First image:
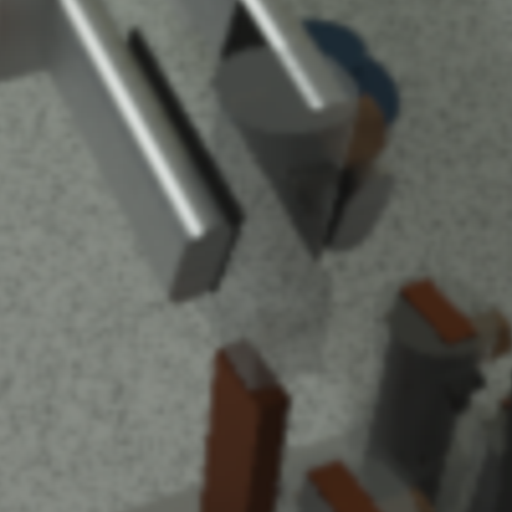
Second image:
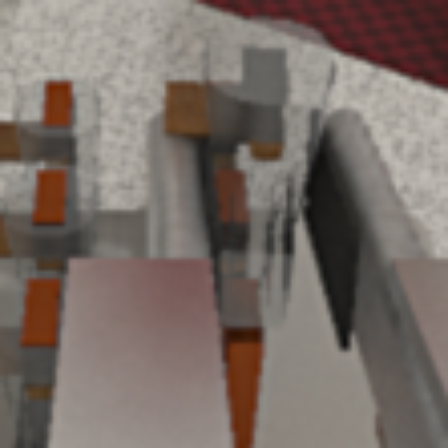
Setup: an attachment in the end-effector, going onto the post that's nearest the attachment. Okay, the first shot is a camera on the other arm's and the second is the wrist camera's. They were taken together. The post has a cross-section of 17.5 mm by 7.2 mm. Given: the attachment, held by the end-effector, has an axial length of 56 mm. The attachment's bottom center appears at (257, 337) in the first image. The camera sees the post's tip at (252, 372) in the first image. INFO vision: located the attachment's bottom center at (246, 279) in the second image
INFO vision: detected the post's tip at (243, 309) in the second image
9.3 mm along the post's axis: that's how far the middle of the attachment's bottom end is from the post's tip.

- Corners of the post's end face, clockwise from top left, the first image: (214, 348), (246, 337), (292, 397), (259, 408)
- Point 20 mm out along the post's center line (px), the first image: (262, 294)
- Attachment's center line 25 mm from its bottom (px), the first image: (268, 234)
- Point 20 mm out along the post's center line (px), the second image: (249, 242)
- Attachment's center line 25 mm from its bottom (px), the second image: (256, 190)
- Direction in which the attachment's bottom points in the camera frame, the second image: [-0.01, 0.77, 0.64]
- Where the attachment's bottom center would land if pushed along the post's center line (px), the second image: (244, 309)
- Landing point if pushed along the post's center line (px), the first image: (252, 372)
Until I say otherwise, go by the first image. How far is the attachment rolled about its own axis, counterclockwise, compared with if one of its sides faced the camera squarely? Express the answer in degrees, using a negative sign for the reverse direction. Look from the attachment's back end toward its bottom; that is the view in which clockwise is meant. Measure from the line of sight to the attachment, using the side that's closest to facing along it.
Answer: 30
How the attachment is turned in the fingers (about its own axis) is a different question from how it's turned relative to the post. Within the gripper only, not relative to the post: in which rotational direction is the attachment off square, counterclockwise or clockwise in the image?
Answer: Clockwise
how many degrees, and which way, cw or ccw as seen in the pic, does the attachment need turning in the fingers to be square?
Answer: 4° ccw
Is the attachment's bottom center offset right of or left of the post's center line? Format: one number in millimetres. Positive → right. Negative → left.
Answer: 0.0
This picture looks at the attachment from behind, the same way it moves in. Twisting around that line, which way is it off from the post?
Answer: Clockwise.
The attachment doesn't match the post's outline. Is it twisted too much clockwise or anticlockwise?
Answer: clockwise
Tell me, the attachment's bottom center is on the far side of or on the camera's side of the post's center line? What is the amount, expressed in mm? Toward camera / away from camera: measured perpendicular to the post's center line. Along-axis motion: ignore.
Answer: 0.1 mm to the camera's side
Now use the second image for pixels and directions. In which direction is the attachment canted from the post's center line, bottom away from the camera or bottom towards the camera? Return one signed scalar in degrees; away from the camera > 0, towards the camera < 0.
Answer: 0
